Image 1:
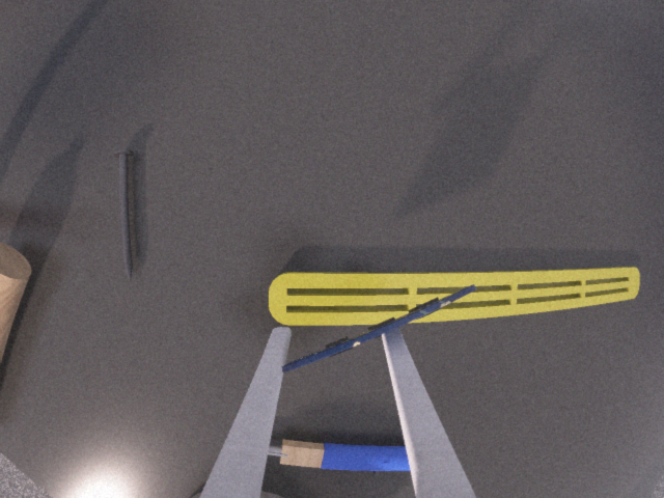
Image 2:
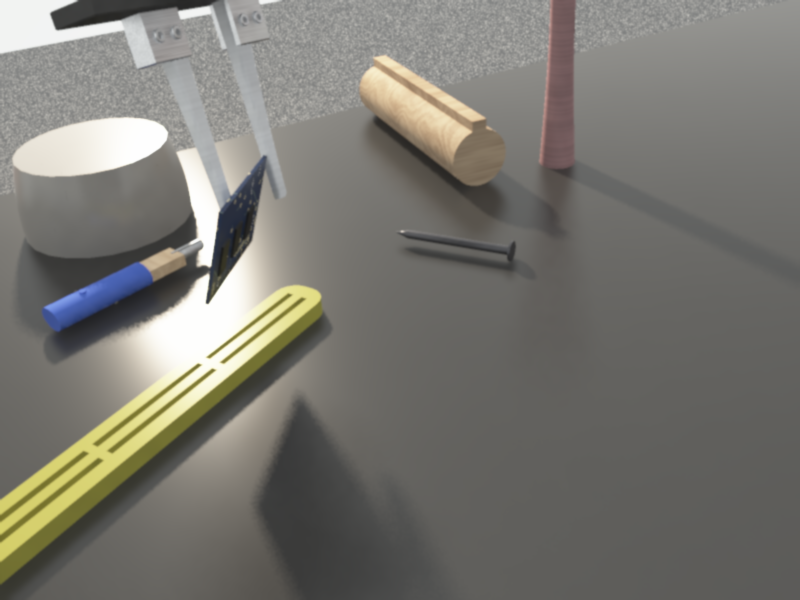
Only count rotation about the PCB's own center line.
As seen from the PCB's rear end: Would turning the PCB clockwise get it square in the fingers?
yes

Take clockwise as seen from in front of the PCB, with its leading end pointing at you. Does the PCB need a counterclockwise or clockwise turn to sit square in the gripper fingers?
counterclockwise

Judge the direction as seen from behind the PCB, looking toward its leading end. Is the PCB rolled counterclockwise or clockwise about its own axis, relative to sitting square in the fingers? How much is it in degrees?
22° counterclockwise

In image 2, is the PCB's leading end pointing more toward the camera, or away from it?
away

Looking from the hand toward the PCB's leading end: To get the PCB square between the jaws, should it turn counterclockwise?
no
